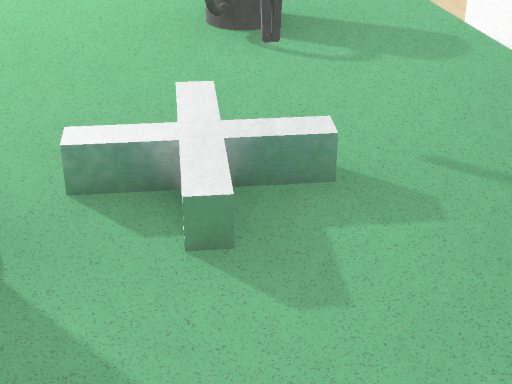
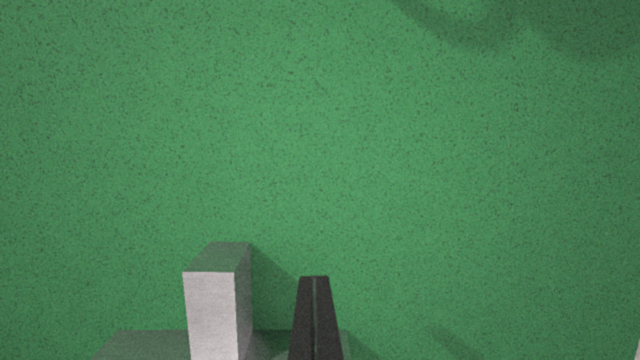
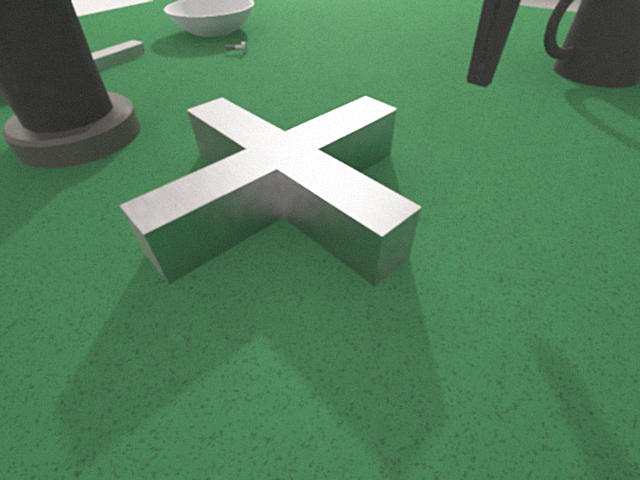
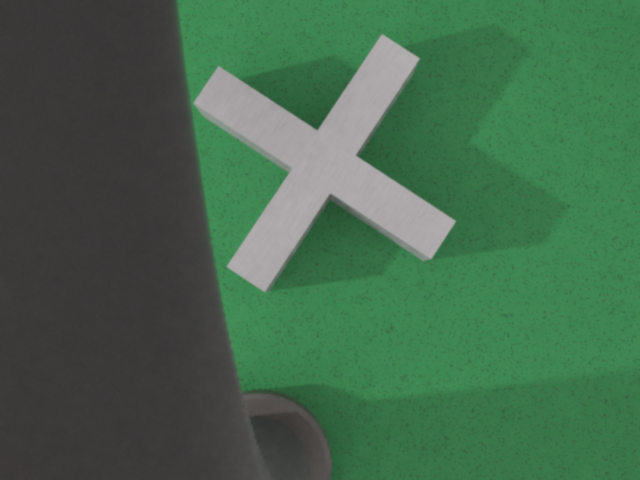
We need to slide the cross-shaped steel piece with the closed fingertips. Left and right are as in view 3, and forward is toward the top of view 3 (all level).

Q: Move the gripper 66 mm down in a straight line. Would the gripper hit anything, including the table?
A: Yes
